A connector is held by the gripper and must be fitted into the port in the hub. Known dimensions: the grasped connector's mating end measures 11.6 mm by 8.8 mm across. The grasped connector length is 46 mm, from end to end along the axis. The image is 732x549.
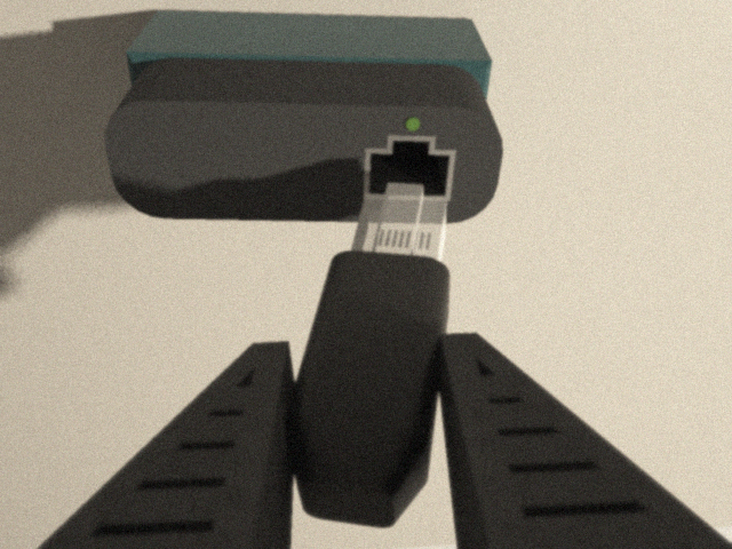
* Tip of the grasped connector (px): (406, 212)
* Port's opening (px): (408, 175)
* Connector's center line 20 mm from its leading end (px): (385, 315)
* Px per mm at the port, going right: 6.4
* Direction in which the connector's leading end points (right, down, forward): [0.17, -0.72, 0.67]
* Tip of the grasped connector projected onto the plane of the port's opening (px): (402, 182)
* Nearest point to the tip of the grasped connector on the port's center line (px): (413, 204)
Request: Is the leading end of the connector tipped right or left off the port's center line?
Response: Right
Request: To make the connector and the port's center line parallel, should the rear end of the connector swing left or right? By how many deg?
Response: 13° right
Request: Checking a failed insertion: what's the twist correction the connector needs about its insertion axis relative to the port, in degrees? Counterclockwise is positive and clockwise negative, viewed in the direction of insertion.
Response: -4°
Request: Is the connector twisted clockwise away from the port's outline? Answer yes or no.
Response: No
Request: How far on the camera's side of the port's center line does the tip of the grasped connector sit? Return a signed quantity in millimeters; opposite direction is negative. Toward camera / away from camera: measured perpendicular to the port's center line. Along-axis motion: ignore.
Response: -1.1
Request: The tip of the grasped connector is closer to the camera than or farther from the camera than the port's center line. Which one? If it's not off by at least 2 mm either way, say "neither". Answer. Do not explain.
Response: neither
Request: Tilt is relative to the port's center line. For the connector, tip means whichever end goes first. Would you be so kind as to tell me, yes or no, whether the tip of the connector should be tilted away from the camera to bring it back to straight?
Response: Yes
